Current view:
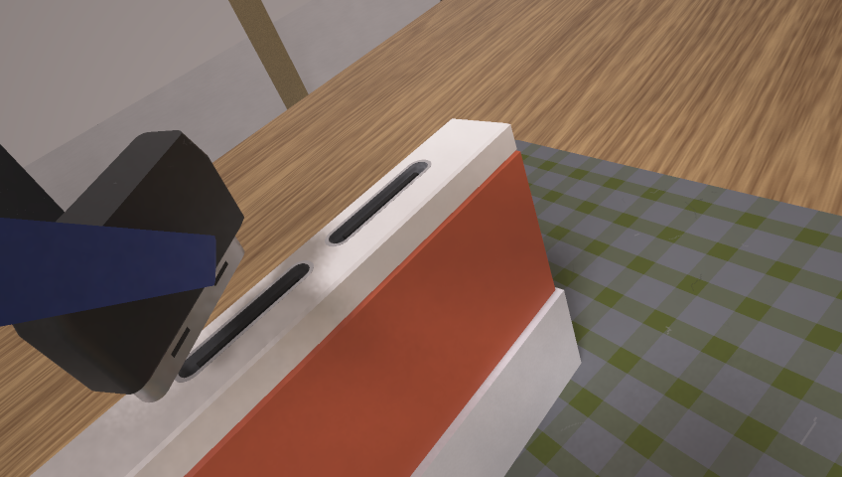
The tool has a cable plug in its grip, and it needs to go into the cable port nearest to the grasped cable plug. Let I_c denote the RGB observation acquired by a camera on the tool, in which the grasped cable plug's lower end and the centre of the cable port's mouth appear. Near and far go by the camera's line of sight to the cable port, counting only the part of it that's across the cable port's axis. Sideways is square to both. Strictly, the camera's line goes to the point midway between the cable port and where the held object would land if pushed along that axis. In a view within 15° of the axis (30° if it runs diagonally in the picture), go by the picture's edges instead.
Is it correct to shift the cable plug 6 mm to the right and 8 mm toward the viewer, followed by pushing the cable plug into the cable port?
Not yet. That move goes the wrong way. Tilt the cable plug's rear end 11° away from the viewer, pivoting on its leading end. Twist it 30° clockwise, as seen from its rear end. Shift the cable plug 6 mm to the right and 8 mm away from the viewer. Then guide it straight in.
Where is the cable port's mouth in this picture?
(247, 316)
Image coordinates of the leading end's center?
(198, 316)
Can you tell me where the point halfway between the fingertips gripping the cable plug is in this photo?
(167, 259)
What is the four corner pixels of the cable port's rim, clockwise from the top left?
(174, 369), (299, 261), (313, 268), (185, 381)
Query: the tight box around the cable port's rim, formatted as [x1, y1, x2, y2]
[174, 261, 313, 381]
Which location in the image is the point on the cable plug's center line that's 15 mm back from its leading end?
(148, 256)
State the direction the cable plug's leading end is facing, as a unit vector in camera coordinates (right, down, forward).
[0.19, 0.69, 0.70]
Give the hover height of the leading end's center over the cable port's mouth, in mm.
12 mm
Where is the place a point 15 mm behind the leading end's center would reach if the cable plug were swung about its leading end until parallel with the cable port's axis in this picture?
(140, 251)
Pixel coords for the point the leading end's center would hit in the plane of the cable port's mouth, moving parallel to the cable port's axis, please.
(235, 357)
